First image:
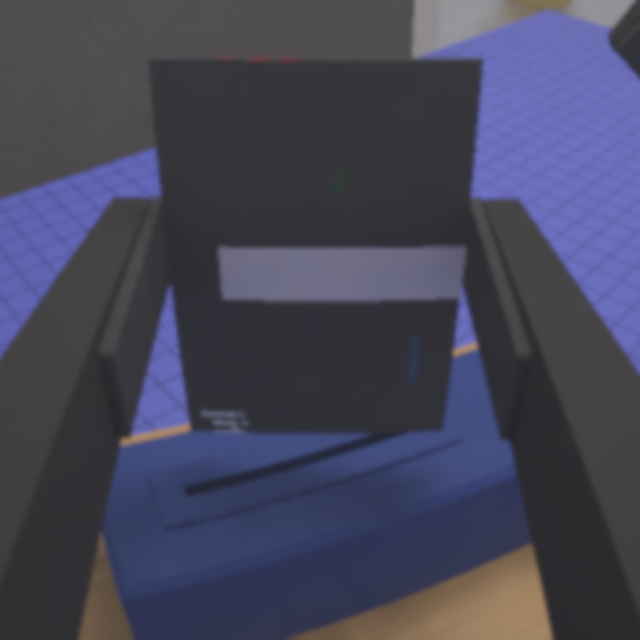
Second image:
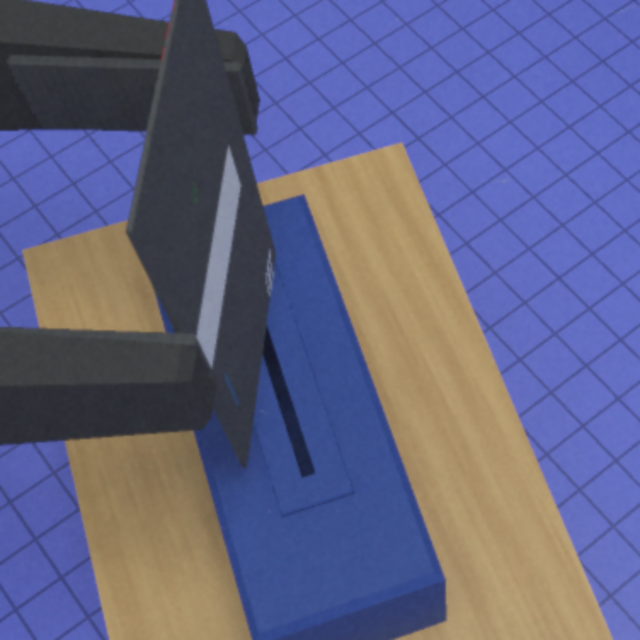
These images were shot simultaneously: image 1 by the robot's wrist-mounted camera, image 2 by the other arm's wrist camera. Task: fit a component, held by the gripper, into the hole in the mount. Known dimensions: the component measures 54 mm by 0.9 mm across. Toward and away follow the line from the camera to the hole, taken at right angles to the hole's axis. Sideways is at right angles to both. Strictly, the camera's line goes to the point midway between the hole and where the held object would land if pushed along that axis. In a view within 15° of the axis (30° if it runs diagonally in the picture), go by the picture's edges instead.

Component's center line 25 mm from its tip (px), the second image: [239, 296]
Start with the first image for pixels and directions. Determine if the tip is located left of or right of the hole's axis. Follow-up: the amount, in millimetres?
2.1 mm right
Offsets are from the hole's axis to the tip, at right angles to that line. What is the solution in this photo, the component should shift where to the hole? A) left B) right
A
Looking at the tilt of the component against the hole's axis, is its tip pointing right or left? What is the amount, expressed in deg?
0.0 degrees
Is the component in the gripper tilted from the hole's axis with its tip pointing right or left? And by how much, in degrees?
0.0 degrees
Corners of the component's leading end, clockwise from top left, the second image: [271, 258], [275, 258], [247, 462], [243, 462]
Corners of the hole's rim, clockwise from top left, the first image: [183, 486], [416, 419], [422, 428], [187, 497]
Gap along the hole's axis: 10.5 mm
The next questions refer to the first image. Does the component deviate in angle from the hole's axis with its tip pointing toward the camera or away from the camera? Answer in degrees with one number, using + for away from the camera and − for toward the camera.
0.0
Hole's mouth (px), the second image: [274, 369]
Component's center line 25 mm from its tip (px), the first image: [316, 349]
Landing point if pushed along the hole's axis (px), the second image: [268, 377]
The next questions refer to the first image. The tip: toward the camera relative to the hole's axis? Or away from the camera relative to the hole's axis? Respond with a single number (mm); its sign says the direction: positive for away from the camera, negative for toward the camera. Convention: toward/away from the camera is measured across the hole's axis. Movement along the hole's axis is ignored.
-1.2
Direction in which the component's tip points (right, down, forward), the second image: [0.00, 0.41, 0.91]
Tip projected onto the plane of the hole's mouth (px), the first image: [316, 463]
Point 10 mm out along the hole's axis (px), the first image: [306, 430]
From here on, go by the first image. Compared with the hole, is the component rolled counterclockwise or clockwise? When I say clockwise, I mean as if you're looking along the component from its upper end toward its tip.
Clockwise
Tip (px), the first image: [316, 433]
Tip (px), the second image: [260, 355]
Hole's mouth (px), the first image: [307, 459]
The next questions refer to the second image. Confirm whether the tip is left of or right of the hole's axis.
Left
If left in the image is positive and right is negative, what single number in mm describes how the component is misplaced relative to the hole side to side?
+2.0 mm
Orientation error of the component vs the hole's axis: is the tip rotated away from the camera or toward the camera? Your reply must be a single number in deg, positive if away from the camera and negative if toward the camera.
0.0
